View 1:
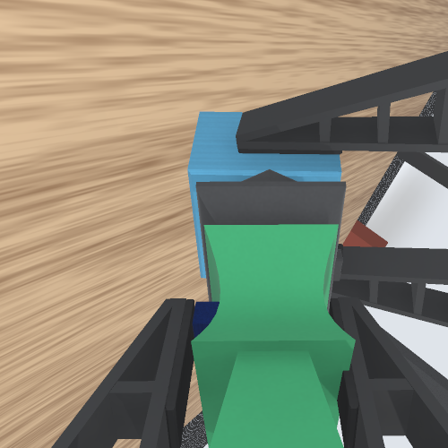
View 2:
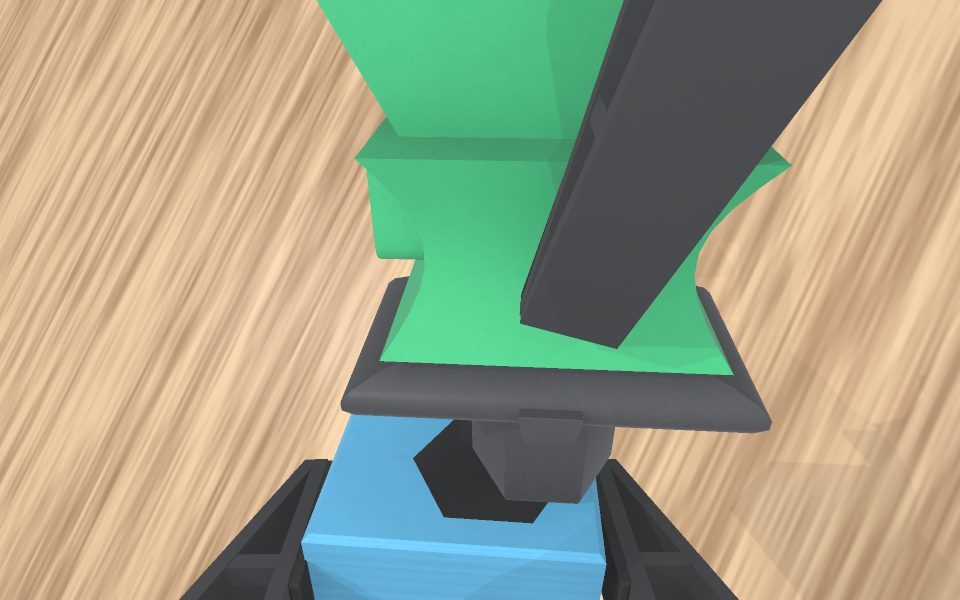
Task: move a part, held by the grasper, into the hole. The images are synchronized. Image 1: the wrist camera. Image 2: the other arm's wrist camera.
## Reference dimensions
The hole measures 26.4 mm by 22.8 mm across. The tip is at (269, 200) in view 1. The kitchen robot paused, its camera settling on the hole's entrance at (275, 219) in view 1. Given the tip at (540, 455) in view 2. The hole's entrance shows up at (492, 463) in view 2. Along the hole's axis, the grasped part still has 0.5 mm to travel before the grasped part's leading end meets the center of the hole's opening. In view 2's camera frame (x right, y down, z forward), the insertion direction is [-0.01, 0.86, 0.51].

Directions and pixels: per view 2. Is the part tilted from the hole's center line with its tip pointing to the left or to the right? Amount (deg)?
Right, 0.9°

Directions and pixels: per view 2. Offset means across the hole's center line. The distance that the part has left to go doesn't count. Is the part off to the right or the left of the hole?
It's off to the right.

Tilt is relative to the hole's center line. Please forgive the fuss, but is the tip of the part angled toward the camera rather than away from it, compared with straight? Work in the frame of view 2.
No

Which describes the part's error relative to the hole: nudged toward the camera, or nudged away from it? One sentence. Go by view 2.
It's nudged away from the camera.

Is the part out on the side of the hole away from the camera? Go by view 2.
Yes
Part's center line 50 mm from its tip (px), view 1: (271, 378)
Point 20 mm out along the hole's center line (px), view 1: (274, 277)
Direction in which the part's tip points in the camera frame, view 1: [-0.02, -0.67, 0.75]
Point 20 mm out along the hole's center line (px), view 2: (495, 364)
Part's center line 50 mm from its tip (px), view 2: (559, 162)
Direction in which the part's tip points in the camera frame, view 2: [0.01, 0.85, 0.53]
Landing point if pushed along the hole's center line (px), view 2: (540, 458)
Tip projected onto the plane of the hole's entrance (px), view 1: (269, 198)

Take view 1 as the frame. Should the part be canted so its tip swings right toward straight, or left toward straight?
Right

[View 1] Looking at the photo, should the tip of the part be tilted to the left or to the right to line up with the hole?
To the right.
